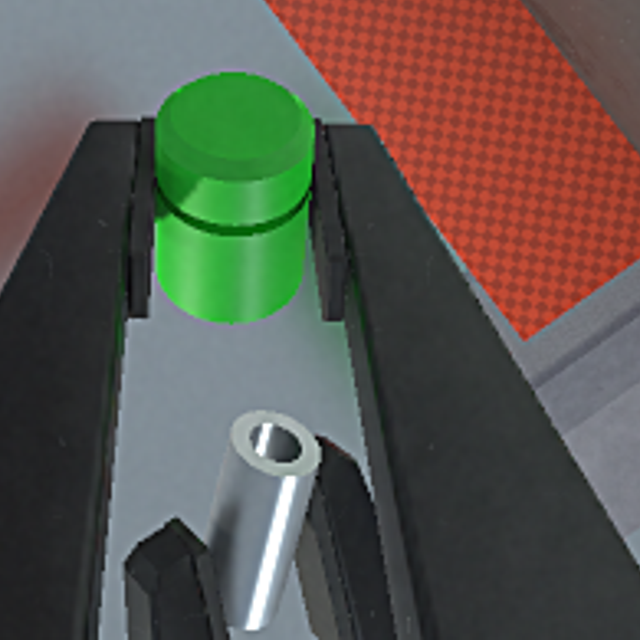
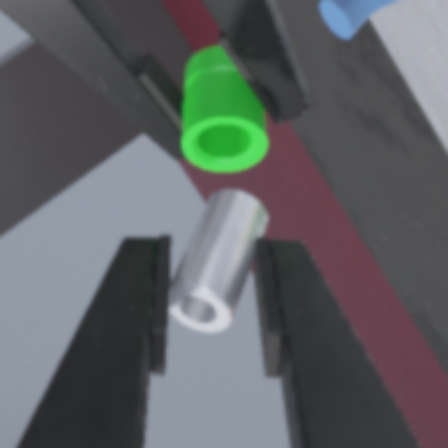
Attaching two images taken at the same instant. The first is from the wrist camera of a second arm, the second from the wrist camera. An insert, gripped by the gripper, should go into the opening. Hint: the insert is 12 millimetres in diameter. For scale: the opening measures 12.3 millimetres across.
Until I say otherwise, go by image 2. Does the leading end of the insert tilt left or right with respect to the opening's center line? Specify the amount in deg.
right, 18 degrees

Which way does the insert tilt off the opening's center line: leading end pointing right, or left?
right

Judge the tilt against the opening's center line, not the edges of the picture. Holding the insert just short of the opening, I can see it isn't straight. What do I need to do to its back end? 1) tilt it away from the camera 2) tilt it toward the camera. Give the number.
1

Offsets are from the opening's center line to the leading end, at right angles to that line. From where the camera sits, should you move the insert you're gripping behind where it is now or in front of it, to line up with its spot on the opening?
Behind

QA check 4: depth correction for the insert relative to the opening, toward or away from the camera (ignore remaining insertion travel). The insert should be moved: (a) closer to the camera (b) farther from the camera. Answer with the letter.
b

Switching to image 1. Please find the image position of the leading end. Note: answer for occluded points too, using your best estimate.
[275, 443]

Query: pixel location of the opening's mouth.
[229, 262]

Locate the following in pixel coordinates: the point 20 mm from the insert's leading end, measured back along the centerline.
[241, 573]

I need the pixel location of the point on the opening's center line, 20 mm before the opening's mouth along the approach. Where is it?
[224, 369]

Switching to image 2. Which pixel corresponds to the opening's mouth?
[224, 145]

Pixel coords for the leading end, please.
[237, 212]

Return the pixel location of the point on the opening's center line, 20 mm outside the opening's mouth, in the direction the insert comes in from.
[225, 221]

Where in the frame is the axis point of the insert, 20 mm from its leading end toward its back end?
[203, 295]

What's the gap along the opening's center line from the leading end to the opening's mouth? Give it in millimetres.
25 mm

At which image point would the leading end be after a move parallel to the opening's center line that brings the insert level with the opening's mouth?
[234, 116]

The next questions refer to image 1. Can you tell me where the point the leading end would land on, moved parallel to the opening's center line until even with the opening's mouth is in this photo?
[285, 310]
